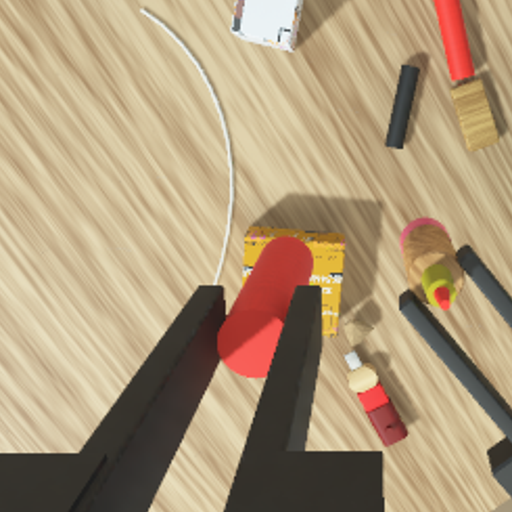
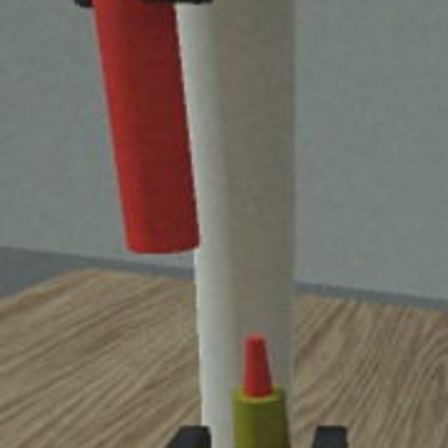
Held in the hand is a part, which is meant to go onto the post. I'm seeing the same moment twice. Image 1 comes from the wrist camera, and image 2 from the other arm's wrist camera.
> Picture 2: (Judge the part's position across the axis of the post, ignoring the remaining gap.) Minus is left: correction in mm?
13.5 mm
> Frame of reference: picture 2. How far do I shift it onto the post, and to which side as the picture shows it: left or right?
13.5 mm to the right
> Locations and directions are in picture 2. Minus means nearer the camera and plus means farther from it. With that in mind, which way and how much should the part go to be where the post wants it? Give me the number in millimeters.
-41.5 mm
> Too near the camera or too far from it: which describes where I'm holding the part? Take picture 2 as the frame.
Too far from it.
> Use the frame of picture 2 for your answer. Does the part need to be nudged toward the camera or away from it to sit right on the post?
Toward it
